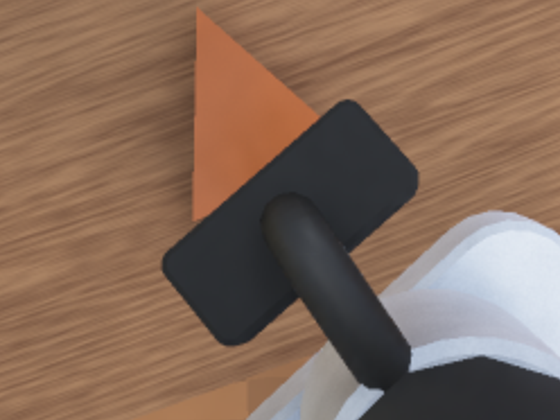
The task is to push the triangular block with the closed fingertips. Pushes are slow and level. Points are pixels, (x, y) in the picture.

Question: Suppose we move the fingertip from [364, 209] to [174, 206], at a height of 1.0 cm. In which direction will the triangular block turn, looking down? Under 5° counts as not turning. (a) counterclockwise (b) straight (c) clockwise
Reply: c

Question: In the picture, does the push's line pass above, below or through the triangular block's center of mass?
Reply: Below it
